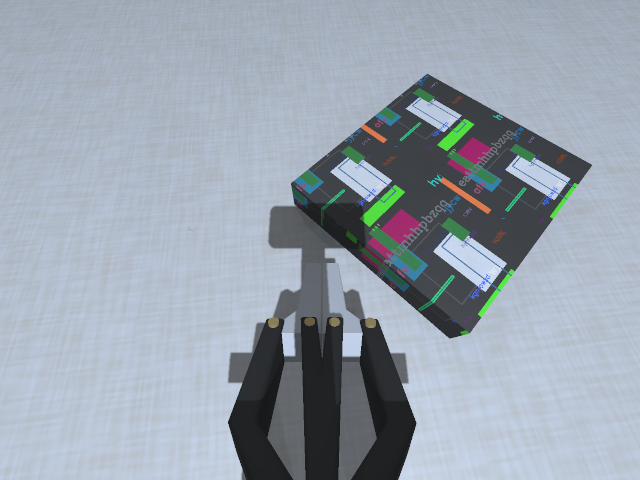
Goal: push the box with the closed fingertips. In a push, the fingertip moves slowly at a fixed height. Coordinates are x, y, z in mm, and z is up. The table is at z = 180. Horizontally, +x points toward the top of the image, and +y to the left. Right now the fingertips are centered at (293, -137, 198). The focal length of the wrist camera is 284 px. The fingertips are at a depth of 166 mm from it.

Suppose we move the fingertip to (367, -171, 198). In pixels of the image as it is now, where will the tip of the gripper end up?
(369, 172)

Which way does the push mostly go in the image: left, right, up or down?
up

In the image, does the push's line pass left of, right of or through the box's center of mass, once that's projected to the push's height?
Left of it

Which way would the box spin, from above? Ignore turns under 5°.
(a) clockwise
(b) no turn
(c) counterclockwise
a

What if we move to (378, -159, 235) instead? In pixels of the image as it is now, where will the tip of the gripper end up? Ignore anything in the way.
(358, 118)
